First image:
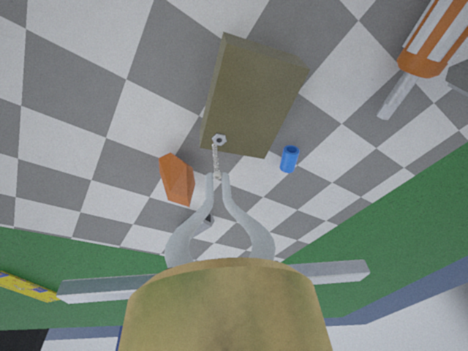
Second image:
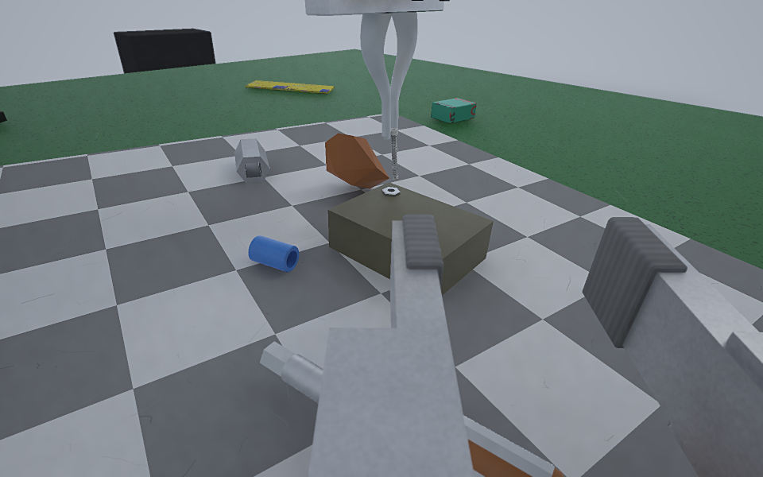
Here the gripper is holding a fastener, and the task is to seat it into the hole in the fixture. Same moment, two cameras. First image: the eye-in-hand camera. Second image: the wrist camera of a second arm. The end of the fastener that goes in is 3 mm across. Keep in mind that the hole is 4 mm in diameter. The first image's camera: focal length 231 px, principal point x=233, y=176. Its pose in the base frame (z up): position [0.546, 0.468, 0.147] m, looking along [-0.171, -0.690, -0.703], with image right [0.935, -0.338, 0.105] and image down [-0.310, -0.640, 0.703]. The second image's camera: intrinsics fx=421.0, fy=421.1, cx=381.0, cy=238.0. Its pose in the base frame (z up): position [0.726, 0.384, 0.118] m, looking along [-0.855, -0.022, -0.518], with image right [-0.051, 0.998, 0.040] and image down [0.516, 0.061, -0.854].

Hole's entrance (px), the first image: x=219, y=140
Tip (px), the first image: x=214, y=145
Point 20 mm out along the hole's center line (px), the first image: x=221, y=160
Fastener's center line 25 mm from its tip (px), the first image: x=217, y=175
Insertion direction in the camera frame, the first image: [-0.10, -0.70, 0.70]
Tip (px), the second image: x=395, y=178
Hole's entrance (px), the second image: x=391, y=190
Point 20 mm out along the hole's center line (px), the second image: x=393, y=154
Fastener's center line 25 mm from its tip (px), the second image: x=393, y=132
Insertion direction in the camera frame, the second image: [-0.04, 0.85, 0.52]
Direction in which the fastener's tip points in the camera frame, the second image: [0.05, 0.86, 0.50]
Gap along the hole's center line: 6 mm
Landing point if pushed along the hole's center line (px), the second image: x=394, y=188
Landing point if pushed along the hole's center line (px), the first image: x=213, y=139
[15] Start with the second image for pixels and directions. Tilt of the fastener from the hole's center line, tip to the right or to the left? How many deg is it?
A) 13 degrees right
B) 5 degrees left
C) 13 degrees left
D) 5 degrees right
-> D
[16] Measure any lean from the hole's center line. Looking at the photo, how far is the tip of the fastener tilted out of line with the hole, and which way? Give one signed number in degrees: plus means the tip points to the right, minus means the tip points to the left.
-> 5°
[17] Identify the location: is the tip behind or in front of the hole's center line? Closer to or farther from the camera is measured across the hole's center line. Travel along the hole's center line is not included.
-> Behind
